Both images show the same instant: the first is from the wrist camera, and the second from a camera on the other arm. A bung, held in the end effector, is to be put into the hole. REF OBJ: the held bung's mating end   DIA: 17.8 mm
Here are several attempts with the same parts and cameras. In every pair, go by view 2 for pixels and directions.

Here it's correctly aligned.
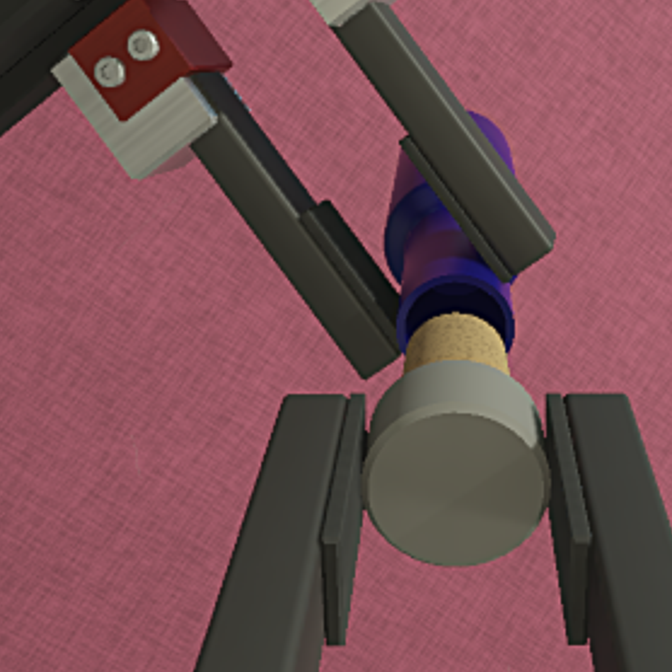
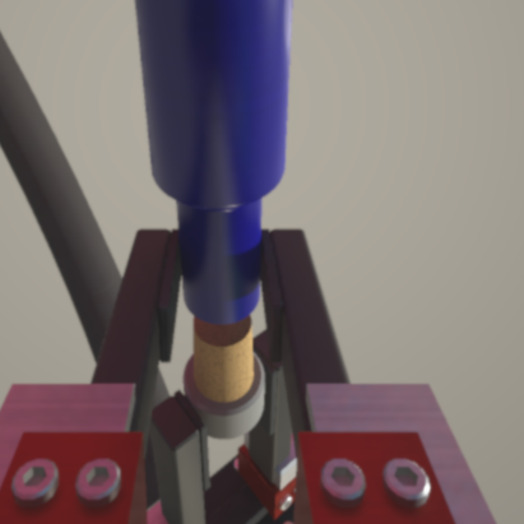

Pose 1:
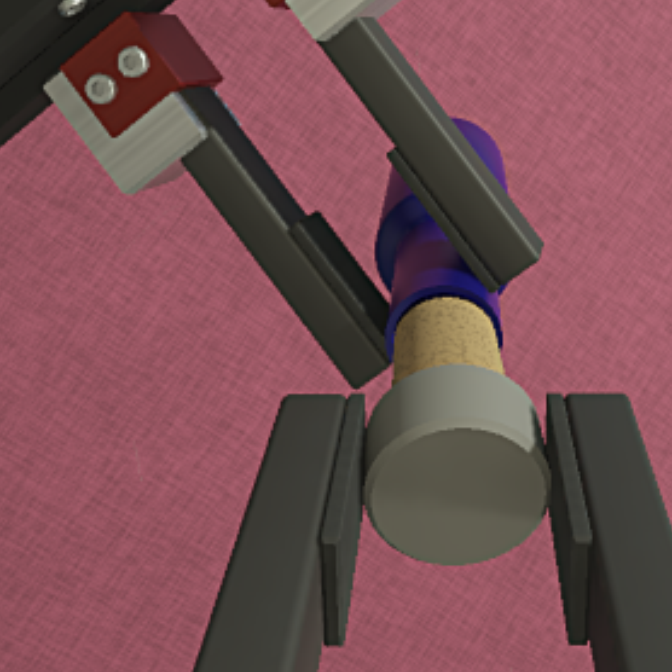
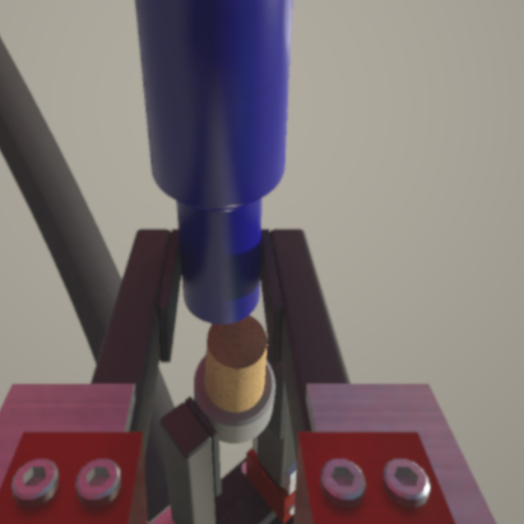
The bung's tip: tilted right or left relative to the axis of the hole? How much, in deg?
Right, 2 degrees
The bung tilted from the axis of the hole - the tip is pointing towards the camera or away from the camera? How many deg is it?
Towards, 8 degrees

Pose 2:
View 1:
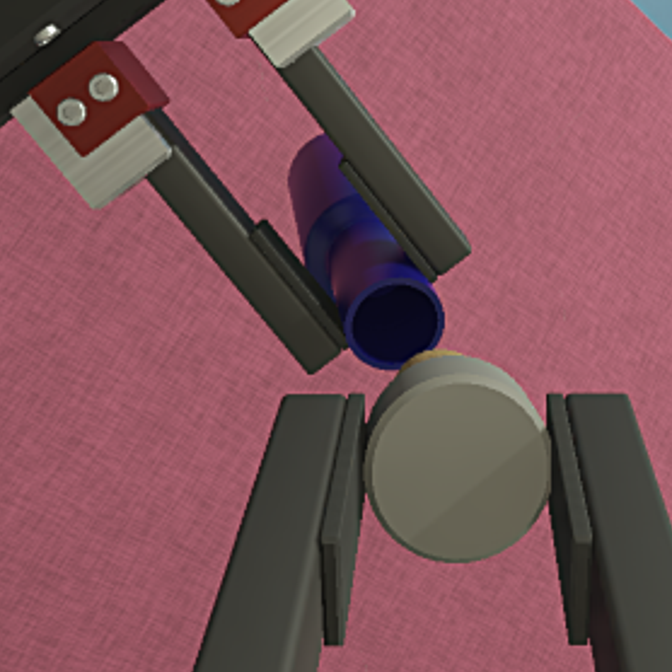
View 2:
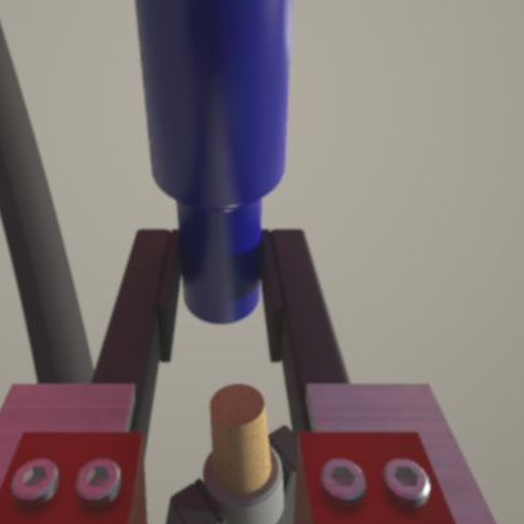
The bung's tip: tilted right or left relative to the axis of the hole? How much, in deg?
Left, 3 degrees
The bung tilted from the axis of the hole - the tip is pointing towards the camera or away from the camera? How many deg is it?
Away, 16 degrees
